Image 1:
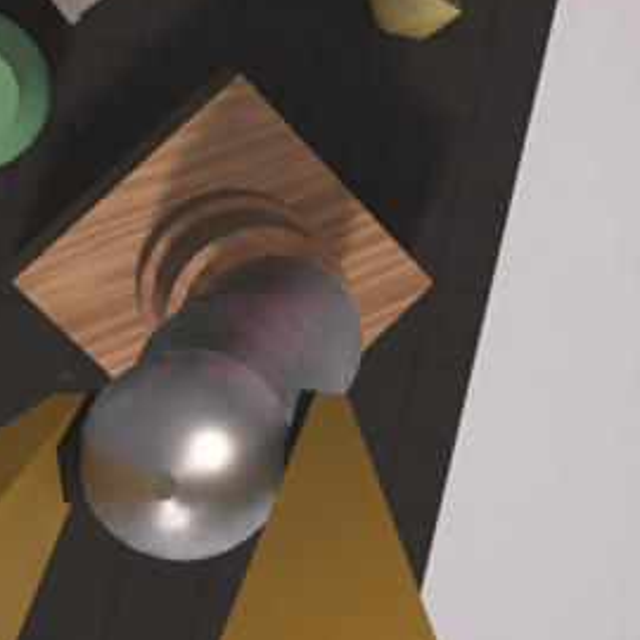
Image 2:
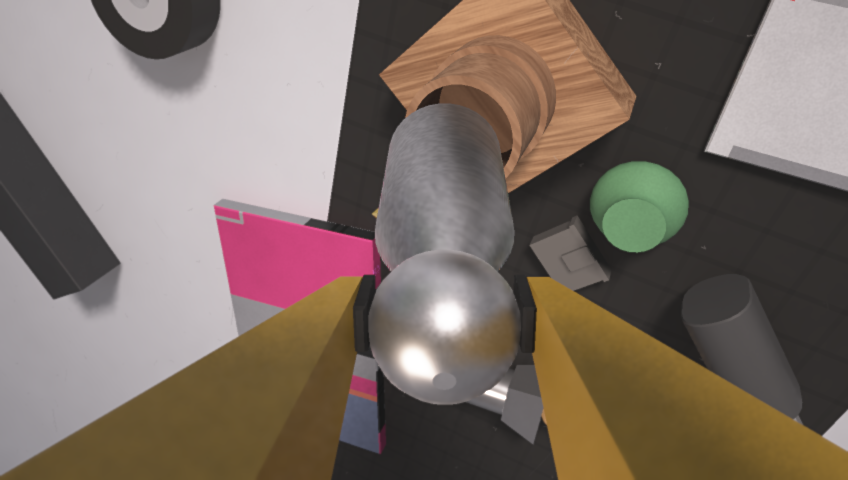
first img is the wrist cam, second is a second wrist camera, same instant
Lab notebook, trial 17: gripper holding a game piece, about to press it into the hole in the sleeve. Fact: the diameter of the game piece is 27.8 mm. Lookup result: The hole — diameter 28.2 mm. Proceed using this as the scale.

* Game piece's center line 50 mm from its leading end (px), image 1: [212, 421]
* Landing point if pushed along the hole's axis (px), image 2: [461, 136]
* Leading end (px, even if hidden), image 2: [444, 155]
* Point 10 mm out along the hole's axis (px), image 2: [448, 150]
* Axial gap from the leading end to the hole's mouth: 13.3 mm
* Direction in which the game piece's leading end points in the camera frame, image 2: [0.03, -0.54, 0.84]
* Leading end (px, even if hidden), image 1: [277, 338]
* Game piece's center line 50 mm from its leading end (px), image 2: [444, 274]

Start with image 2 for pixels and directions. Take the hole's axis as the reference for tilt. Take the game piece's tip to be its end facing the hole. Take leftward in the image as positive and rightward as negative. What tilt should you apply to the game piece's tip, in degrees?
-20°

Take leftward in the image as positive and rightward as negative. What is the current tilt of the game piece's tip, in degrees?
20°
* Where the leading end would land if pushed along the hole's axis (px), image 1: [263, 321]
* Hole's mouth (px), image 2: [461, 136]
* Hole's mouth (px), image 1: [263, 321]

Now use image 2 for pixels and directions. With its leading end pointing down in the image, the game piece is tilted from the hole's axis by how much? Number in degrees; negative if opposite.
-1
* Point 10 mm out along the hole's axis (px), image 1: [274, 334]
